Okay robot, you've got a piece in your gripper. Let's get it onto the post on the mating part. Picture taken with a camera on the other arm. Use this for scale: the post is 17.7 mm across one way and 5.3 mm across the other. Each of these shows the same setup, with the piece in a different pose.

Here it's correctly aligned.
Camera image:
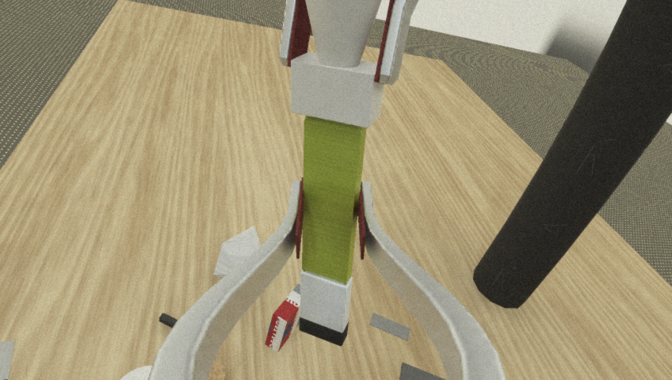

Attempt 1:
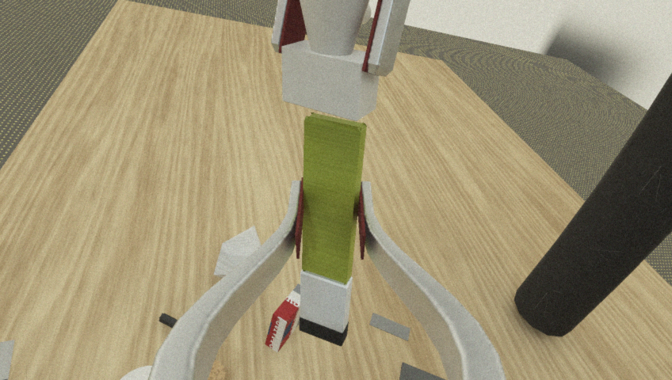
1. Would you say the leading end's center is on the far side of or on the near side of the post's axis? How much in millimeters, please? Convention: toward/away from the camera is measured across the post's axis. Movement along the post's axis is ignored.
4 mm to the near side
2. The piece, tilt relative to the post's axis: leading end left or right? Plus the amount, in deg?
0°
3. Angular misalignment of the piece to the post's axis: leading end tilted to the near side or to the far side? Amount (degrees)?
0°
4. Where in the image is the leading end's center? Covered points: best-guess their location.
[328, 105]
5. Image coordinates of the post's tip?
[335, 119]

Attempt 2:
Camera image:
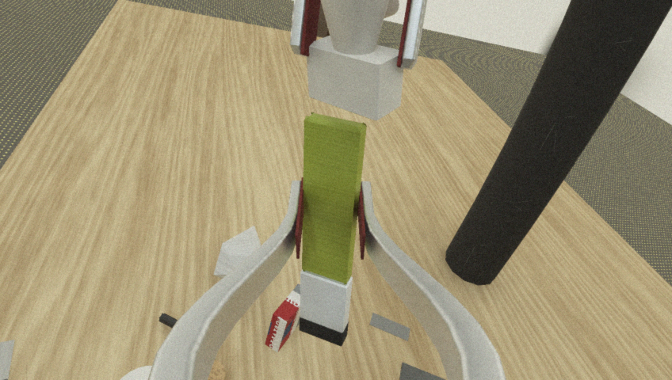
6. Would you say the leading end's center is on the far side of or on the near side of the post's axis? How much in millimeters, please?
4 mm to the near side
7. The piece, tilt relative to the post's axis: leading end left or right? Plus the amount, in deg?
4° right
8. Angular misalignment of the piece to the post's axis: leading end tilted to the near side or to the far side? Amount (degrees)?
5° to the far side
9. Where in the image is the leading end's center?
[353, 101]
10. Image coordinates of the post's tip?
[335, 119]

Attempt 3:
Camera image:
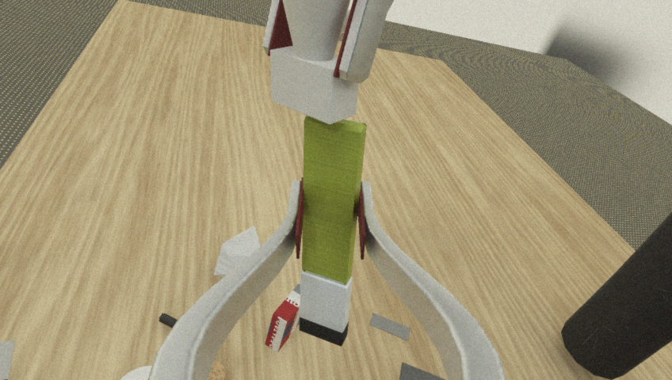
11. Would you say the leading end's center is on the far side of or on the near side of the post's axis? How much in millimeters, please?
1 mm to the far side
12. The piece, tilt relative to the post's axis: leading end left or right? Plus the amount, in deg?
0°
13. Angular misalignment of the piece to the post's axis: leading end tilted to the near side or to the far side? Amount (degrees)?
0°
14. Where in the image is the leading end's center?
[312, 107]
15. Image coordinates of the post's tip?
[335, 119]
